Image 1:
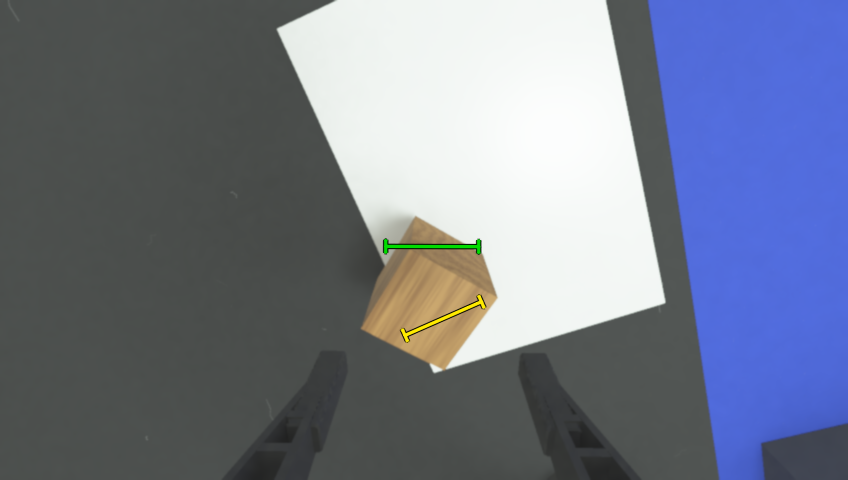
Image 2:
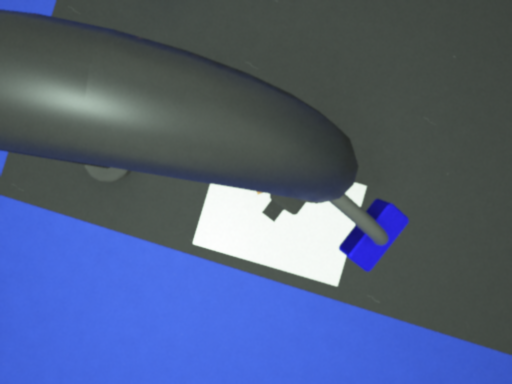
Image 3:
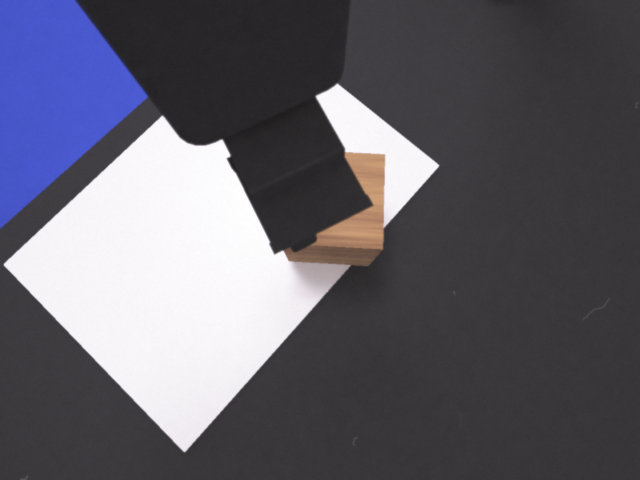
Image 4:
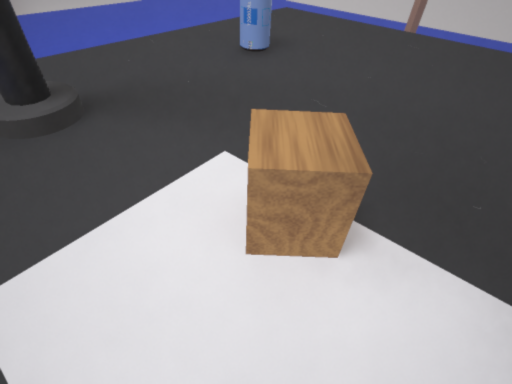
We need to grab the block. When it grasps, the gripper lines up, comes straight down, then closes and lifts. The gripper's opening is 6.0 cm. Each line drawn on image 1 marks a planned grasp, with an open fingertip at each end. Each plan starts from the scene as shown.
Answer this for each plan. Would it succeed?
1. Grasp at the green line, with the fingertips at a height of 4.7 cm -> No.
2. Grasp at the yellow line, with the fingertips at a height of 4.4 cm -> No.
